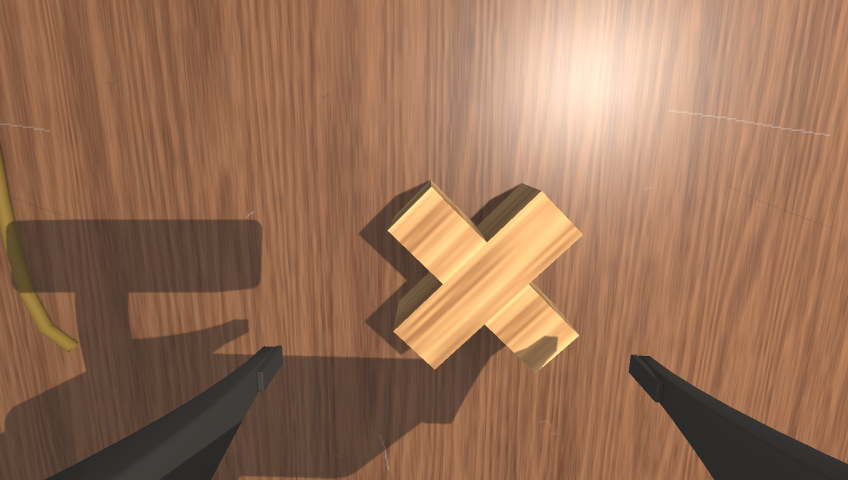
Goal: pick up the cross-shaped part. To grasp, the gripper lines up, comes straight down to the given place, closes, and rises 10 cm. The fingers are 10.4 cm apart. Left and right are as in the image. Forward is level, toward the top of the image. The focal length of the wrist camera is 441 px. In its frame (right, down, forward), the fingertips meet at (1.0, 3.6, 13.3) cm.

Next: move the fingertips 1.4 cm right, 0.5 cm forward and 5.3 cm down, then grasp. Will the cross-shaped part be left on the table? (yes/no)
no

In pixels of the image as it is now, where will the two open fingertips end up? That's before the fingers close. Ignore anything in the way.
(356, 283) and (606, 289)

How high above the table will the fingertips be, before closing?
2.0 cm

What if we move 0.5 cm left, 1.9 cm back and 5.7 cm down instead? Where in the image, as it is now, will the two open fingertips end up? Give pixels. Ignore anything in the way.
(317, 333) and (556, 339)

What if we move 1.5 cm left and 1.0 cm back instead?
(236, 383) and (576, 392)

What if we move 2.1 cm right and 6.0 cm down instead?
(376, 290) and (615, 296)
